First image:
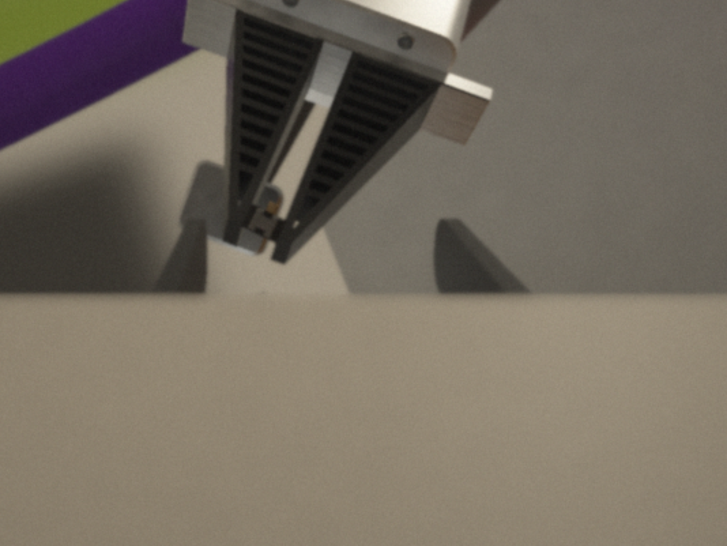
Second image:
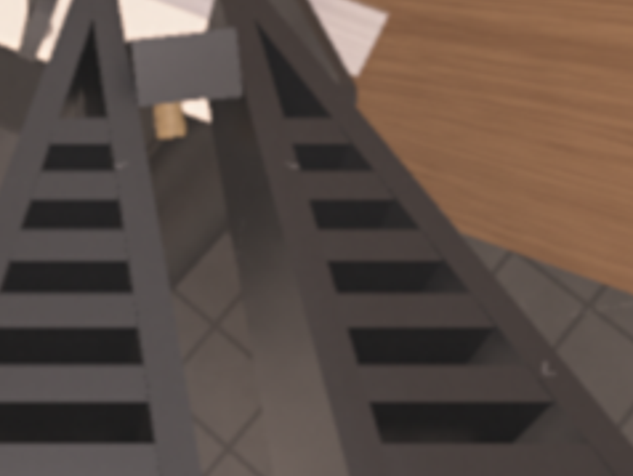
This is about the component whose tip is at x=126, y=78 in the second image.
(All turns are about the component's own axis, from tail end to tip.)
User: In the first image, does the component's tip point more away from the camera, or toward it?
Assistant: toward

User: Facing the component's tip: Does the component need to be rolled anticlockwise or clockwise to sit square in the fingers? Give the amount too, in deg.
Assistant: anticlockwise, 6°
